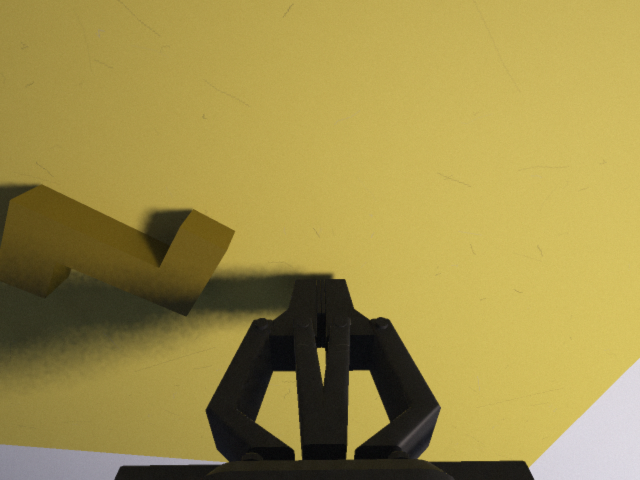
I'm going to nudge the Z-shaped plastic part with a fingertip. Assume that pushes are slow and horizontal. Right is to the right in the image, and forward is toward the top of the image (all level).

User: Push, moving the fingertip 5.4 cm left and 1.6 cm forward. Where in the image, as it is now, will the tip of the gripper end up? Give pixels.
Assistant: (195, 268)

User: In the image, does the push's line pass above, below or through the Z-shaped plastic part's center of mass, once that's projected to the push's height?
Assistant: Through it

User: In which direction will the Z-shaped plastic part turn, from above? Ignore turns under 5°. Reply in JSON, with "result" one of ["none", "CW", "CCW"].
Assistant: {"result": "none"}
